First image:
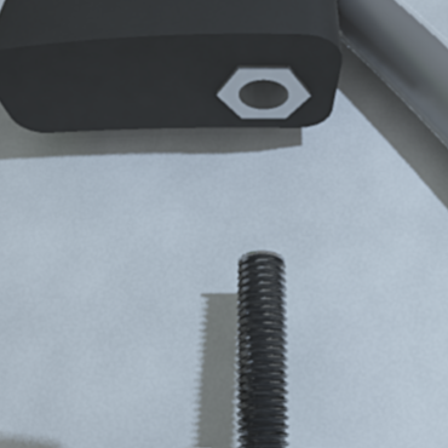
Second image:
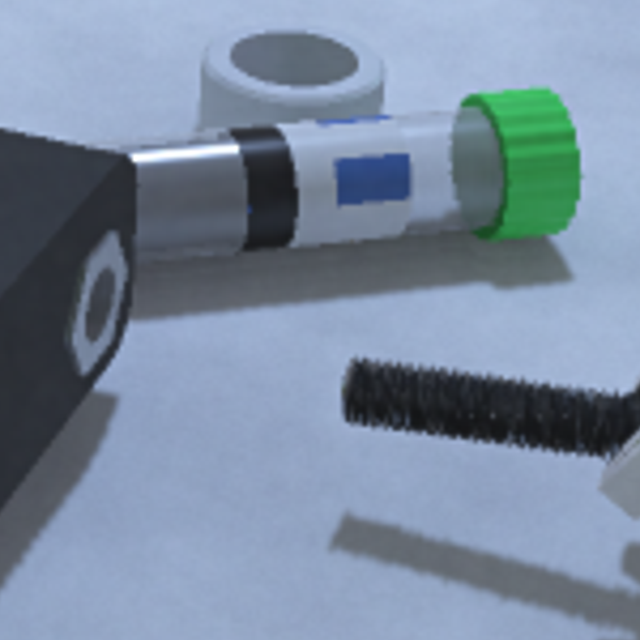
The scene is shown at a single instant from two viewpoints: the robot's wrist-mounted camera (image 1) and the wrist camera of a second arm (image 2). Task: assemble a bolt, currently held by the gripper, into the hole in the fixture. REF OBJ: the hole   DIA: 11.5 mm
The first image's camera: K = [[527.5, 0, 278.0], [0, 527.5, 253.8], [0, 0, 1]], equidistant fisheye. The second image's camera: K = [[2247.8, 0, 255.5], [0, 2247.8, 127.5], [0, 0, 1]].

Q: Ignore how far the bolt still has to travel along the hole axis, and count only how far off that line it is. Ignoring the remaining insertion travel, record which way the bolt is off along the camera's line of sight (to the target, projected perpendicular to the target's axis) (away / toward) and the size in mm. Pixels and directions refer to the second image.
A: Away, 2 mm

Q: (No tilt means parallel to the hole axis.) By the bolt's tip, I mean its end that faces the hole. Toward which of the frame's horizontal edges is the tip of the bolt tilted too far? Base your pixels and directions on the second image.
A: Toward the bottom edge

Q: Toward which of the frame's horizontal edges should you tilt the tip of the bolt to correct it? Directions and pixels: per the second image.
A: Toward the top edge

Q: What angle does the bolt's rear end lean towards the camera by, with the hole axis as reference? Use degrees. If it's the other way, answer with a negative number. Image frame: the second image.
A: 3

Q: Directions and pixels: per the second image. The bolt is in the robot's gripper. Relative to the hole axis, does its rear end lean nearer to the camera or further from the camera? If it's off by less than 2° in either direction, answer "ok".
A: nearer
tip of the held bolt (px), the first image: (261, 259)
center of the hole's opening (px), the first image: (263, 95)
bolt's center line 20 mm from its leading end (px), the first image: (262, 355)
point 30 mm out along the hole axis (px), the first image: (262, 215)
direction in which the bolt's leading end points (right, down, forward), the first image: [-0.02, -0.90, 0.44]
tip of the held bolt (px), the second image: (349, 389)
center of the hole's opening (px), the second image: (100, 304)
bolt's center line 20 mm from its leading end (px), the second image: (489, 408)
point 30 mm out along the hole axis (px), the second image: (298, 350)
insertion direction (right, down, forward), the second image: [-0.95, -0.20, 0.26]
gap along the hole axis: 38 mm
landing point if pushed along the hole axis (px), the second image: (99, 330)
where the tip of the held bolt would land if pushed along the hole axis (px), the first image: (263, 106)

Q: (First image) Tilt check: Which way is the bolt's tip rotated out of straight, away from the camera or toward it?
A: The tip is rotated 6° away from the camera.

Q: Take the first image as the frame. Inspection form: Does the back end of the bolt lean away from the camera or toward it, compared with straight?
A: The back end leans 6° toward the camera.
